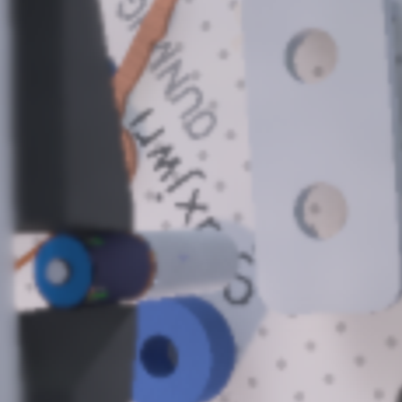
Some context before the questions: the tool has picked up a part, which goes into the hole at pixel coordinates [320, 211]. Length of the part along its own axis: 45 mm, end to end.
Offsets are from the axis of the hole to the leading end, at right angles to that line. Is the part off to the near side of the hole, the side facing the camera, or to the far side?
far
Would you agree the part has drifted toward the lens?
No
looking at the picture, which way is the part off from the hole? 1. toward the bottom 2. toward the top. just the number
1
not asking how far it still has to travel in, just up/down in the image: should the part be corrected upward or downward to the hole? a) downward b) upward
b
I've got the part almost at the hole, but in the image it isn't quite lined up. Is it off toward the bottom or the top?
bottom
